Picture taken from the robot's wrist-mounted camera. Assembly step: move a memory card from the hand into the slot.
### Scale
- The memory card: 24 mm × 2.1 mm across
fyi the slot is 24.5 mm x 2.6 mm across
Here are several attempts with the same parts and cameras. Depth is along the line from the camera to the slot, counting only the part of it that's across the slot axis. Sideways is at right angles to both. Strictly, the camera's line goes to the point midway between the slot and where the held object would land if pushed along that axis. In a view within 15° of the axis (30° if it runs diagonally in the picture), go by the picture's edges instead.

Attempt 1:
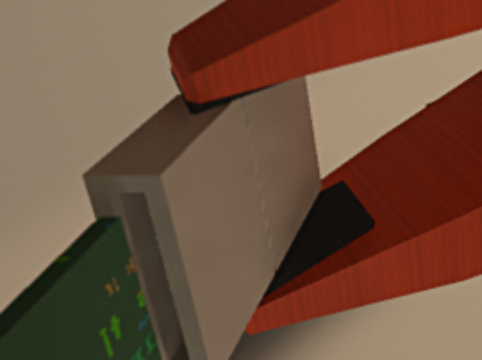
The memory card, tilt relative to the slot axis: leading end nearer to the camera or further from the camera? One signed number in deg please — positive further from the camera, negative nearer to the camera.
0
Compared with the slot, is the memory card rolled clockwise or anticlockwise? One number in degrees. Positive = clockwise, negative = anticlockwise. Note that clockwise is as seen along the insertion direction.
0
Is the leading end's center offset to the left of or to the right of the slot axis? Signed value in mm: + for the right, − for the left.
0
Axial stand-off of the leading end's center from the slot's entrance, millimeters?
2 mm

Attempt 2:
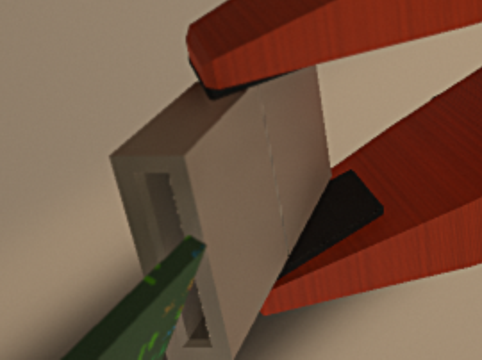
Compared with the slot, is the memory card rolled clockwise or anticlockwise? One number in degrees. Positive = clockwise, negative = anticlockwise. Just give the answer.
27
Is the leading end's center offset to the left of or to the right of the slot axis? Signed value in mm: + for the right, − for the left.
3
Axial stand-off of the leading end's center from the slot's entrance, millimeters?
5 mm

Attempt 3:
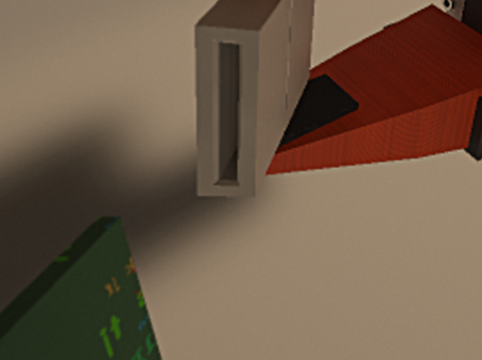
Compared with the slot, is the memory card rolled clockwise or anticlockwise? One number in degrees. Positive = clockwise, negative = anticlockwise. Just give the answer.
-12
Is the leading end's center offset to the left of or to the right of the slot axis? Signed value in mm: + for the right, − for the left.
2
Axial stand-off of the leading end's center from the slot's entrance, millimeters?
22 mm

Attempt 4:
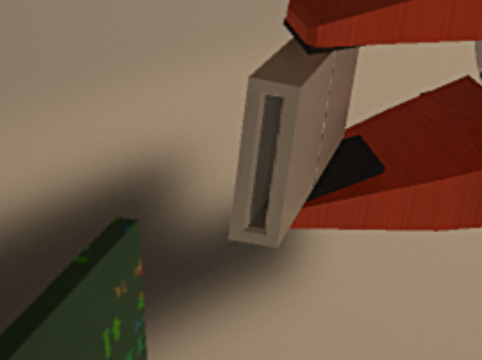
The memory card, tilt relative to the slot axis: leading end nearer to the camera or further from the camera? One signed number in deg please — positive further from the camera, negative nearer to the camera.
-4
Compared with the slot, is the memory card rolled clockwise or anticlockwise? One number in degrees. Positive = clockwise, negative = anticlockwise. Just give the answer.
-4
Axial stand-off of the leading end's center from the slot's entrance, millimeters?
26 mm

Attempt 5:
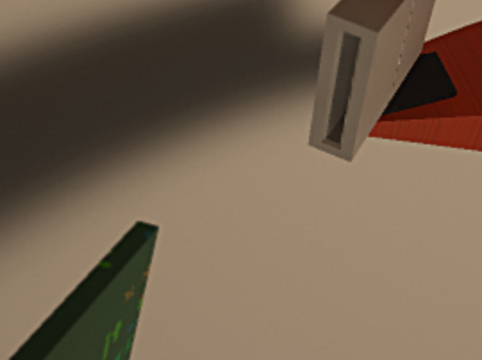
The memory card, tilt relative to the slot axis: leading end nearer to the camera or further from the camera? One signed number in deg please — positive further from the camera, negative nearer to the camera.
14
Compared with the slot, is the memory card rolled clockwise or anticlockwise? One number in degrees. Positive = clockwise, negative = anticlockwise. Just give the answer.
2
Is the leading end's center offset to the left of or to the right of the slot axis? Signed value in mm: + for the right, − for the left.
-3
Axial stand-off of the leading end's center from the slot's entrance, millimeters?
31 mm

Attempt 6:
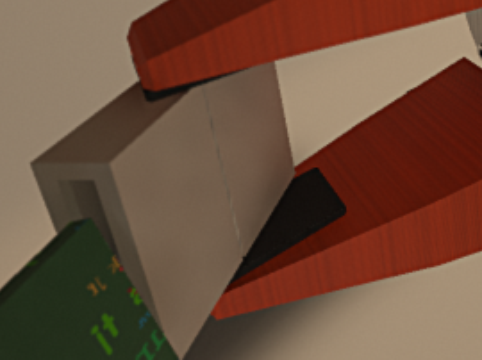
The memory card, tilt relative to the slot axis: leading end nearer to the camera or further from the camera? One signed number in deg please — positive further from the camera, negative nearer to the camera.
2
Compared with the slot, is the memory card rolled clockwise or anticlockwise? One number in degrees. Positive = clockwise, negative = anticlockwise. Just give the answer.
-13
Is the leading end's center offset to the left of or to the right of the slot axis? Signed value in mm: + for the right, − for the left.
4
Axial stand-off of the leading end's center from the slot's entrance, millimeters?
2 mm

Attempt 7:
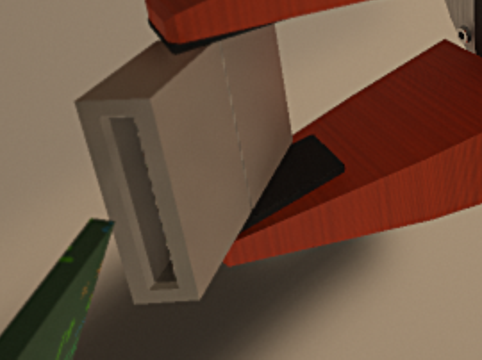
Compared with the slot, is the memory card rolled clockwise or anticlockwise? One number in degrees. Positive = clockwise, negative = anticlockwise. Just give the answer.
24
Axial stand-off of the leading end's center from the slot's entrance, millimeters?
9 mm

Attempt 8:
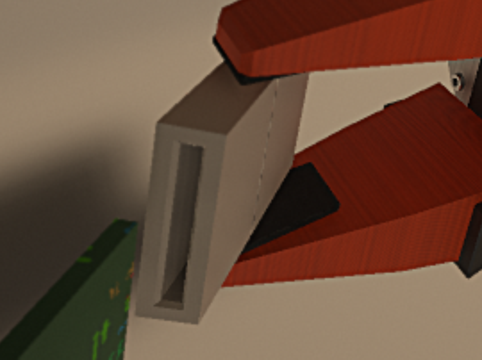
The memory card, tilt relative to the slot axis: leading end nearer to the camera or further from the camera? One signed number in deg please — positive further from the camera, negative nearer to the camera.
0
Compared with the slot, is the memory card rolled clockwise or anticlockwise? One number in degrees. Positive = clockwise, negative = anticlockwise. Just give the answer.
0
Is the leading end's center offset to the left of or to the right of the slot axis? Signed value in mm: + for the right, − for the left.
0
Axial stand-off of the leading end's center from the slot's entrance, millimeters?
10 mm
